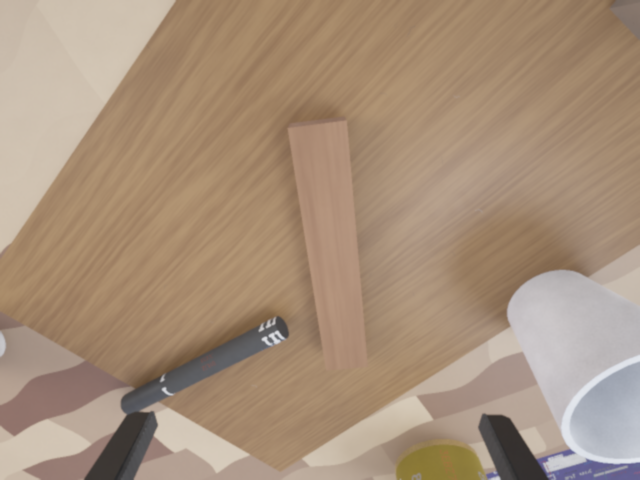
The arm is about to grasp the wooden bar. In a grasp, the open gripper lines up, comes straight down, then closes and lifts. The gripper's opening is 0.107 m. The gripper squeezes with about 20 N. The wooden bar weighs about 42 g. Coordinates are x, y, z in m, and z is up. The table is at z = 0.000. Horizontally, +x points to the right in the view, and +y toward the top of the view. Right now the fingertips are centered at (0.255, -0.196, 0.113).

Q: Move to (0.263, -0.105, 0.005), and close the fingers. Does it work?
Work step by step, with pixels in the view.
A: Open fingertips: (227, 97) and (445, 99)
Their height above the table: 0.005 m
Way in: clear.
Between the pads: nothing. They close 0.006 m to the side of it.
Answer: No.
